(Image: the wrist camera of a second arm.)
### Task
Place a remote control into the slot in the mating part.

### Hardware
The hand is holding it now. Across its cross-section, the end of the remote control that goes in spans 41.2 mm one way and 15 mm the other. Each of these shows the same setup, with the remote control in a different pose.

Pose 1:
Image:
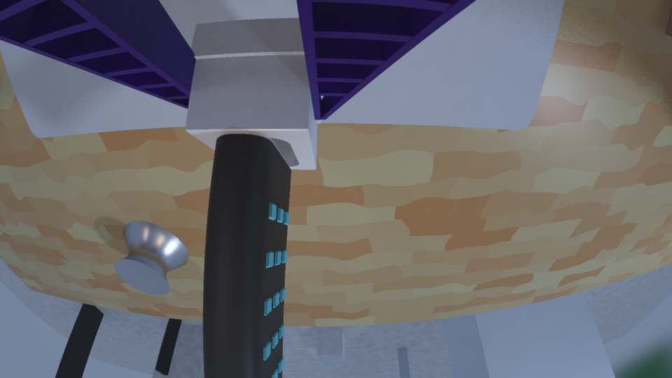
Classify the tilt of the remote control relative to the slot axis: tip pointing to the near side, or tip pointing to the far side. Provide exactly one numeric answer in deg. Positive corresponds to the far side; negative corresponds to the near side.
+3

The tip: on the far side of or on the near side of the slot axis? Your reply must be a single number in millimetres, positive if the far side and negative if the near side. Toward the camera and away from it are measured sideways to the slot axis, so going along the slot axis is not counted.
-9

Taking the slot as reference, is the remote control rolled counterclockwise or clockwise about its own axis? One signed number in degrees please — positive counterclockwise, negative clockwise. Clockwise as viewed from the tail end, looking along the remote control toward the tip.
+3
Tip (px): (259, 156)
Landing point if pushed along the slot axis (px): (259, 148)
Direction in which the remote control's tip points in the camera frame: [0.04, -0.98, 0.20]

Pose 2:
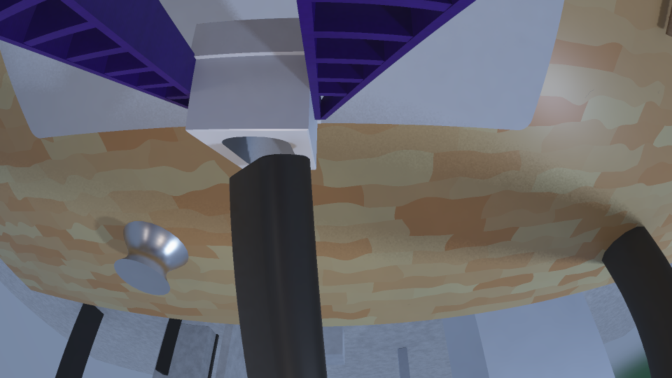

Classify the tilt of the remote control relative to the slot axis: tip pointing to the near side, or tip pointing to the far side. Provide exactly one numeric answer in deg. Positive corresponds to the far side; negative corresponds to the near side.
+2

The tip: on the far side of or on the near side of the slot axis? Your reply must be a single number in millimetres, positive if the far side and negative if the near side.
-3

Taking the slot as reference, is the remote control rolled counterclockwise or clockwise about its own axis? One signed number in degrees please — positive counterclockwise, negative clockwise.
-32
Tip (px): (264, 168)
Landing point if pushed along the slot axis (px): (265, 152)
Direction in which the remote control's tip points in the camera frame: [-0.07, -0.99, 0.14]

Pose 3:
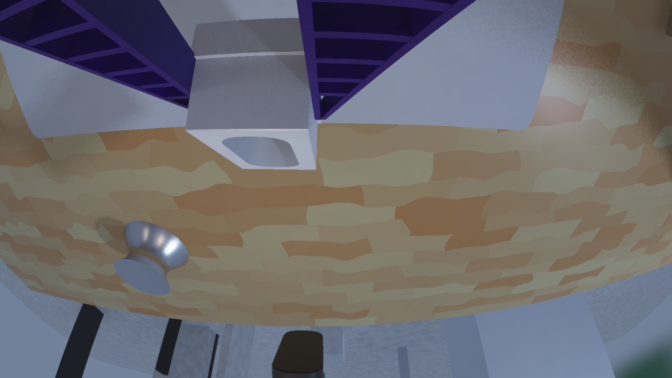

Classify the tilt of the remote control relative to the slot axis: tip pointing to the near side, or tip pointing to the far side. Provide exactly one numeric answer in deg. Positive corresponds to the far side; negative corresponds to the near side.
+2

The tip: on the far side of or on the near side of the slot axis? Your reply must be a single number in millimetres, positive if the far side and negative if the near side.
0

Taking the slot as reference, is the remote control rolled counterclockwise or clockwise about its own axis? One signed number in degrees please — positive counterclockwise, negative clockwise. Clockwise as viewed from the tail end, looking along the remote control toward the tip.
-1
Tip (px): (300, 347)
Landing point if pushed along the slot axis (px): (302, 156)
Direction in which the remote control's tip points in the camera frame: [0.01, -0.99, 0.17]

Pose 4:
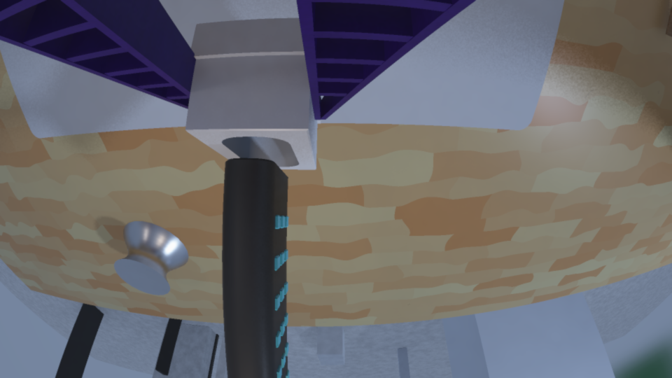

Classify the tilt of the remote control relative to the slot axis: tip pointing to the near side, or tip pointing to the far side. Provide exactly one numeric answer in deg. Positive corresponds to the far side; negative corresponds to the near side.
0

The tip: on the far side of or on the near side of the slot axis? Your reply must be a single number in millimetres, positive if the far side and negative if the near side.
+3

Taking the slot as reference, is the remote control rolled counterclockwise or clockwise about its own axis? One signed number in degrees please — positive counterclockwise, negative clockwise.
0
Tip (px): (260, 169)
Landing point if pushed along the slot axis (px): (261, 156)
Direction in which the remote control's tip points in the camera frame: [0.01, -0.99, 0.12]
